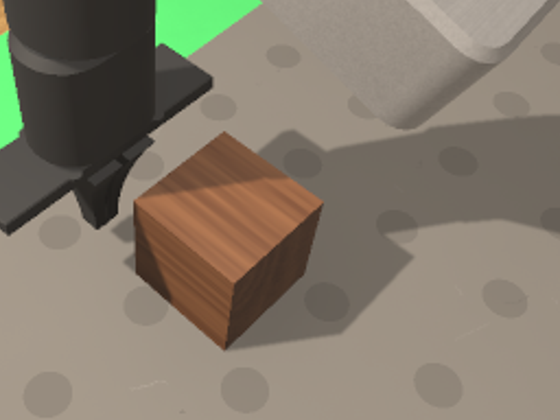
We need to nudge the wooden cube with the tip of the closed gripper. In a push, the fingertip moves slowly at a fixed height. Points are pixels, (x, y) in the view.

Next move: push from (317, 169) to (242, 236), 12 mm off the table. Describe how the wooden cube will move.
It slides along with almost no turn.
